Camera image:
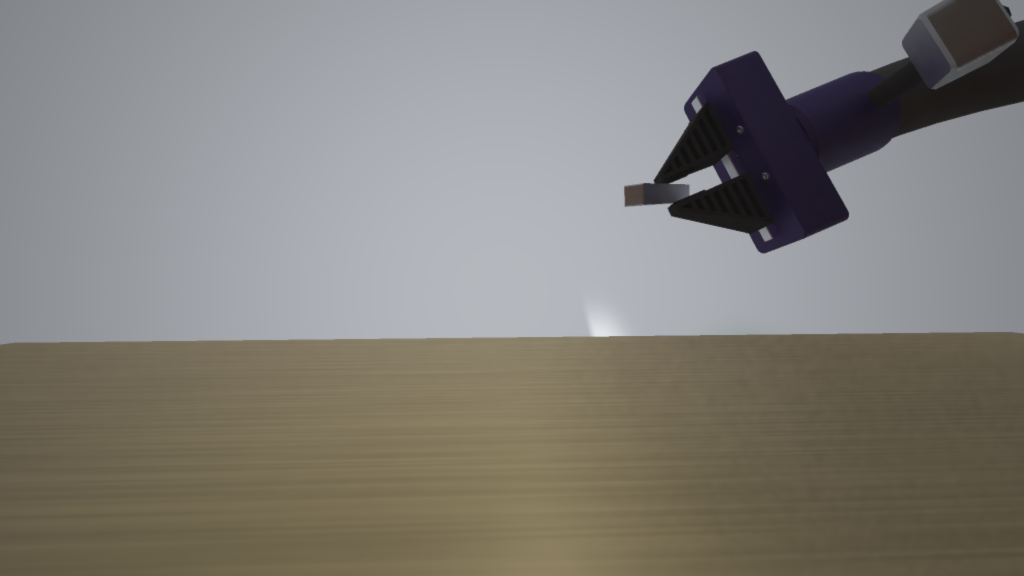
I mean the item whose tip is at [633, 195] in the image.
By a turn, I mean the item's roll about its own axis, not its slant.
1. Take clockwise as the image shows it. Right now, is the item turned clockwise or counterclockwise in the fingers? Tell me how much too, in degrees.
25° clockwise
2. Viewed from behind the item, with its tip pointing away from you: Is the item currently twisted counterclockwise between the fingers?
Yes
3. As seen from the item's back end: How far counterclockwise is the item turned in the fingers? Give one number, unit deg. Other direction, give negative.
+25
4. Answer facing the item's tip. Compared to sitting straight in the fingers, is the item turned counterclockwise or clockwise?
Clockwise
